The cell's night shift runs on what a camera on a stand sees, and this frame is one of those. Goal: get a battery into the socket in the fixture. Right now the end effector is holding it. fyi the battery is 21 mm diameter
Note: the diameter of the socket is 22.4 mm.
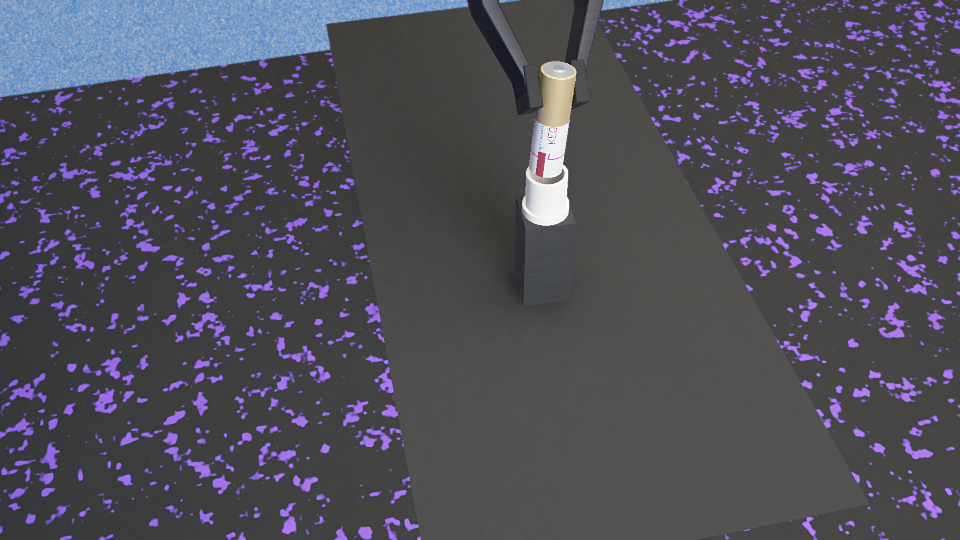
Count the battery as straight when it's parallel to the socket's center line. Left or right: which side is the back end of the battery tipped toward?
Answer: Right
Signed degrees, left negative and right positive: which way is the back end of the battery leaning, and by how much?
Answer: +4°
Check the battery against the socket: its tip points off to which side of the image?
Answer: Left
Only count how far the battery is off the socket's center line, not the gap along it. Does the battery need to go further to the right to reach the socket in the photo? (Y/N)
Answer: Y
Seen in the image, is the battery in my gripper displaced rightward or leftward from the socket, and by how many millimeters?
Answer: Leftward, 1.2 mm
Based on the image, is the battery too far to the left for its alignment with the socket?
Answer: Yes
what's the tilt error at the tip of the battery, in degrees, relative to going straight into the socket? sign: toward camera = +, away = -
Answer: +5°
